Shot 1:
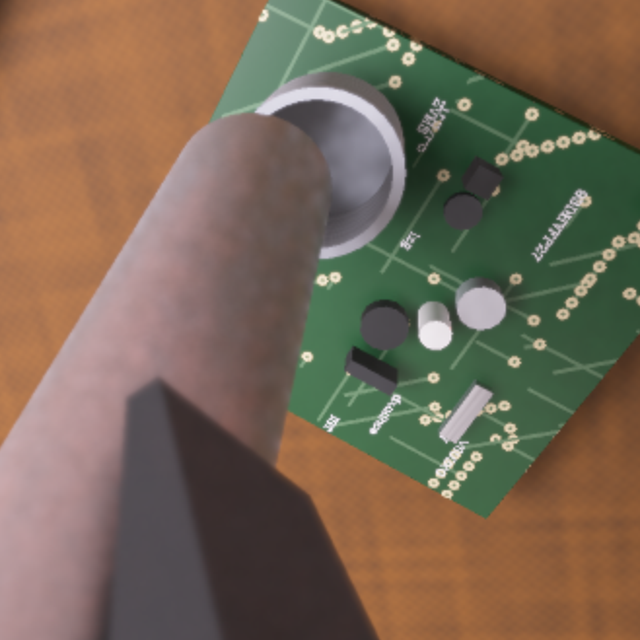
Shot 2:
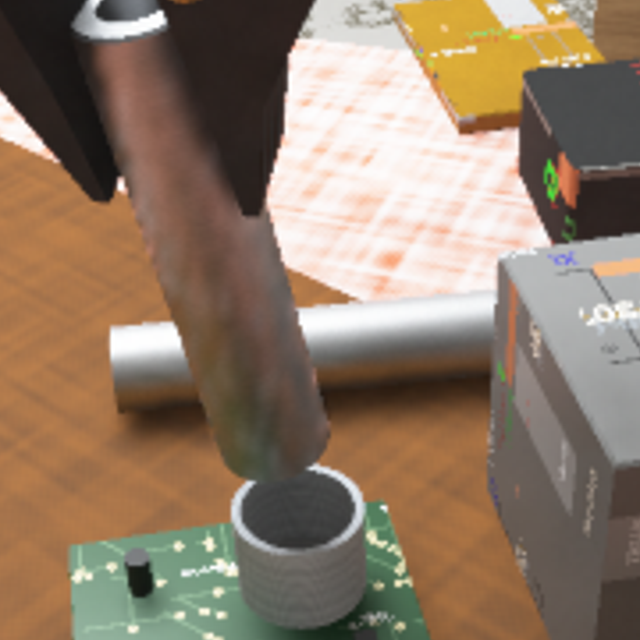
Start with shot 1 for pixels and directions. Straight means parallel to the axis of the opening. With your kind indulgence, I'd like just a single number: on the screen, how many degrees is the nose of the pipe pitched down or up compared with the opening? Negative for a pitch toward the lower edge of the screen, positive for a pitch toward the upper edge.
+11°
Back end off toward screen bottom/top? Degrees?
Toward screen bottom, 11°
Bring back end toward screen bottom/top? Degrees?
Toward screen top, 11°
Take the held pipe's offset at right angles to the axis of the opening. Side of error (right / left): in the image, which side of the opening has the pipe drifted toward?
Left
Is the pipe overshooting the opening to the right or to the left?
left
